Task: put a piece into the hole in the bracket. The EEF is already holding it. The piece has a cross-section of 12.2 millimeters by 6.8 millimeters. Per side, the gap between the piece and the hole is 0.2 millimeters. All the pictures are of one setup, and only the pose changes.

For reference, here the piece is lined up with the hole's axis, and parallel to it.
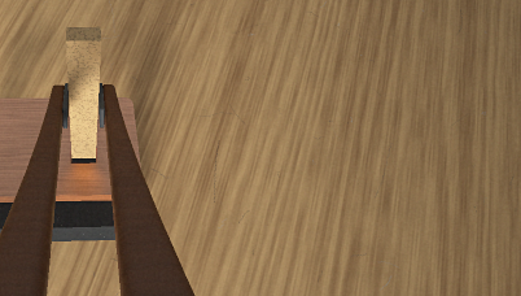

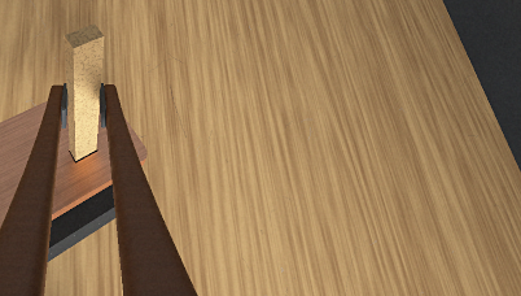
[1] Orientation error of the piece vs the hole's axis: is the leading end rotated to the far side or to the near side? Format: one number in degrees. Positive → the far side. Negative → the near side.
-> 0
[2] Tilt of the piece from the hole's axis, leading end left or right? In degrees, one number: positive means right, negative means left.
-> 0
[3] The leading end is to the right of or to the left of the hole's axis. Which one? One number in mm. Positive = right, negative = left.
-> 0

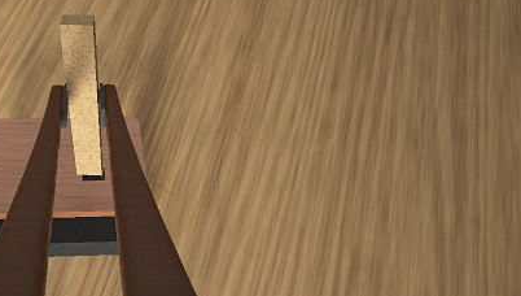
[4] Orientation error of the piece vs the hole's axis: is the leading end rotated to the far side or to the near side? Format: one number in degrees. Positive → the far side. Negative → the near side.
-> -9
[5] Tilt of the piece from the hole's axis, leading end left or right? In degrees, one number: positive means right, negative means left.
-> +3
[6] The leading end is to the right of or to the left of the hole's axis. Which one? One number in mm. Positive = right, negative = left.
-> -2

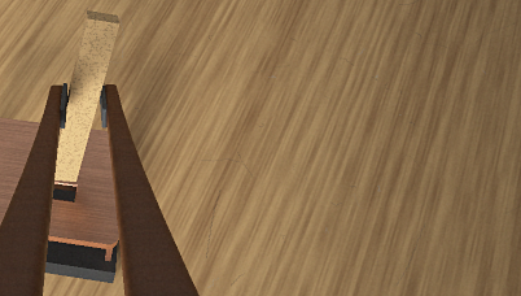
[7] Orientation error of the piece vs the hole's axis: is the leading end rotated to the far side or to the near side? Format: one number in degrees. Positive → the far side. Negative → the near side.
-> -14
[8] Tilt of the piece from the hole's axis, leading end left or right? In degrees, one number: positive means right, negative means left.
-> -13
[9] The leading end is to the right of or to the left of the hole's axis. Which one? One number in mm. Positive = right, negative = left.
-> +1

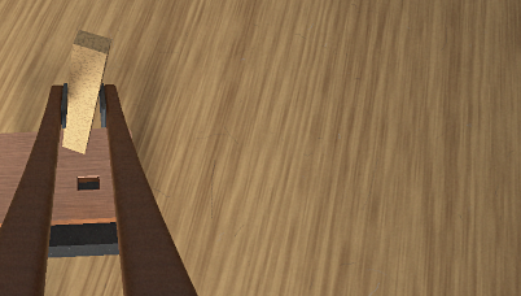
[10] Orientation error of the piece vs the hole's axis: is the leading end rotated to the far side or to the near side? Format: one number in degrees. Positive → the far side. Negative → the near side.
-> +7
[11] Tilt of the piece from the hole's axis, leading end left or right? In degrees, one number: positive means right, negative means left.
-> -8
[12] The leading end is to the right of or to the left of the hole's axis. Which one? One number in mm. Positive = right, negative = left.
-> -4

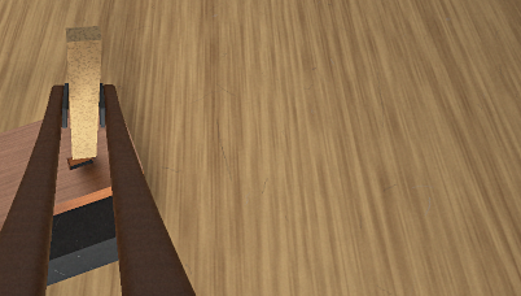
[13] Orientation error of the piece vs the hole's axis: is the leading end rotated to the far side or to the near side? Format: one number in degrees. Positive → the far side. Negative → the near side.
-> +14
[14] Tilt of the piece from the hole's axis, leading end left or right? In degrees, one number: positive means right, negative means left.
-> -9
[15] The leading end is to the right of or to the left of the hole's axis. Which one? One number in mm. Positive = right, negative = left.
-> +3

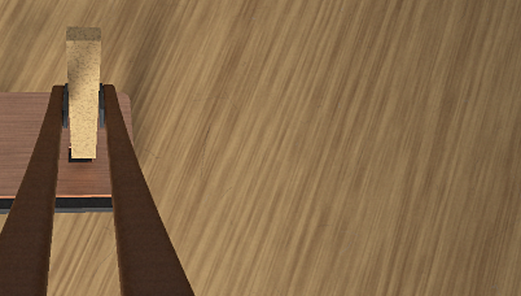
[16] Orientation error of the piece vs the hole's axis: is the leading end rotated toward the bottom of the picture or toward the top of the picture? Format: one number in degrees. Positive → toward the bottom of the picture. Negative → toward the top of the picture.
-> +13
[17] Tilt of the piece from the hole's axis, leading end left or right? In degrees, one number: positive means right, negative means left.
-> +1
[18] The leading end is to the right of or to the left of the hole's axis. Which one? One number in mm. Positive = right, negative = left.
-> +2
